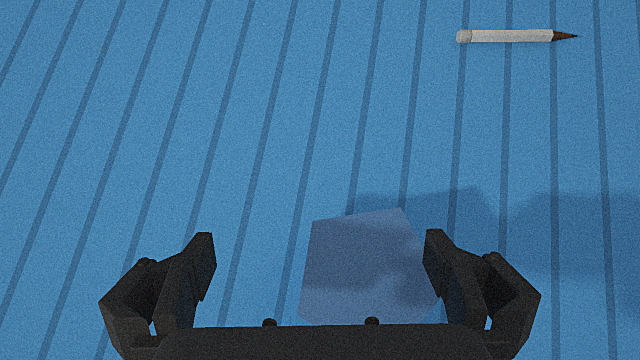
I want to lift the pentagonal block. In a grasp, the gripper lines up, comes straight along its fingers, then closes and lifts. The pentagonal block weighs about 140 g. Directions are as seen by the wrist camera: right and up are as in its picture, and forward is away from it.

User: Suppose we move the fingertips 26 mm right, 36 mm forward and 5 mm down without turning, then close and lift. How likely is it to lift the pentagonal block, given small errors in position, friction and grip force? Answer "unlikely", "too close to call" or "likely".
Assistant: likely

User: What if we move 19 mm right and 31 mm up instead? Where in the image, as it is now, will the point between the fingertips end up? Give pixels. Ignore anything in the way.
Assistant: [357, 186]

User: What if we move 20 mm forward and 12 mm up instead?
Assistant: [320, 220]

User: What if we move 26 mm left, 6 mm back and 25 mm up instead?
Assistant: [267, 199]
